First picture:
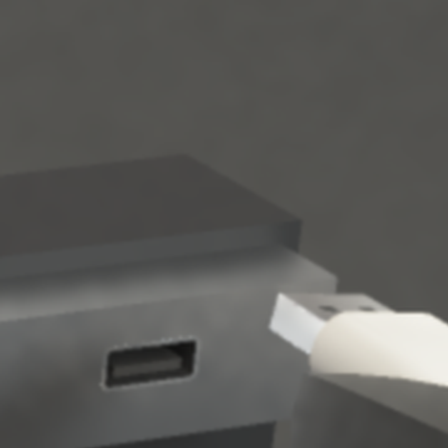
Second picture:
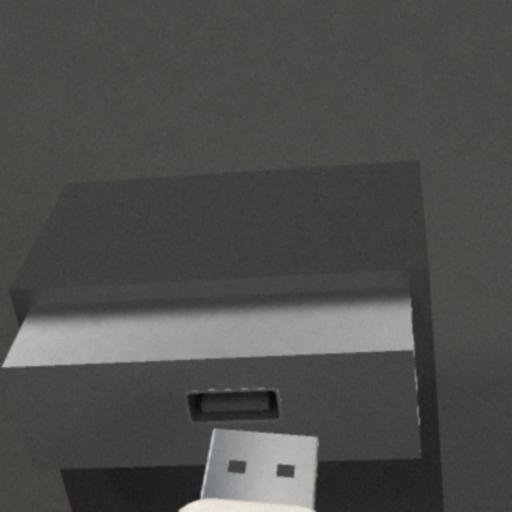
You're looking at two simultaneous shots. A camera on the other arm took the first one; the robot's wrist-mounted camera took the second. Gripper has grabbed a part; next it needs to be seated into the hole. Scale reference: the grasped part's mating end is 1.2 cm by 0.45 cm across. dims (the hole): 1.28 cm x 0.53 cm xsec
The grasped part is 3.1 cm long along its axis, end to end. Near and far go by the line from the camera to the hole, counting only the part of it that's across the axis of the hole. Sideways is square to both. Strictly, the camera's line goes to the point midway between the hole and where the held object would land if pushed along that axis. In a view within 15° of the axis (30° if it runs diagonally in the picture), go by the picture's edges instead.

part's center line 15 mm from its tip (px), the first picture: (388, 356)
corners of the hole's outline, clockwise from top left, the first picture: (107, 350), (197, 338), (193, 376), (104, 388)
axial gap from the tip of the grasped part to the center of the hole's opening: 22.9 mm
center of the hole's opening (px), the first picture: (150, 363)
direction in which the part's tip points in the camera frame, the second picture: [0.08, -0.45, 0.89]
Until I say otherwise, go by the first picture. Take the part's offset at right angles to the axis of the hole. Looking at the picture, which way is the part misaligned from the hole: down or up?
Up
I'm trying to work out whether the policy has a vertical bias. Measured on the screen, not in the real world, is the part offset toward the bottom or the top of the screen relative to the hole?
Top
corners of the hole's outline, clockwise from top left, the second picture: (186, 393), (275, 390), (280, 418), (192, 421)
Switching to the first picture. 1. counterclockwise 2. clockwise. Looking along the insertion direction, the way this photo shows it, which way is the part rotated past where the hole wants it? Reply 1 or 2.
2
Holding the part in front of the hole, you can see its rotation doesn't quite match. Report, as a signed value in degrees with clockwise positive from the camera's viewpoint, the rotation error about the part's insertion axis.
+9 degrees
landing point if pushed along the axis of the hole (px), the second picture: (281, 322)
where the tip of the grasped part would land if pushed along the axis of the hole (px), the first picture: (221, 251)
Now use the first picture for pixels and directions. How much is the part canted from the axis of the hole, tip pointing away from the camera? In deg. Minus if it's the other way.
0
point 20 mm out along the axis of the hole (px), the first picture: (226, 421)
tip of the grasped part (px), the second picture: (265, 446)
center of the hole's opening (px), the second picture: (233, 406)
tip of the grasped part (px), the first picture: (317, 311)
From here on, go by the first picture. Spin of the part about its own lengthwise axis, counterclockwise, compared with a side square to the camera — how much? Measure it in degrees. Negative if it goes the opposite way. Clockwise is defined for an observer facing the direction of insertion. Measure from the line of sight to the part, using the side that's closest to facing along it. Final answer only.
+25
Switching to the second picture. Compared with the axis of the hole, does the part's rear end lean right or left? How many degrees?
0°
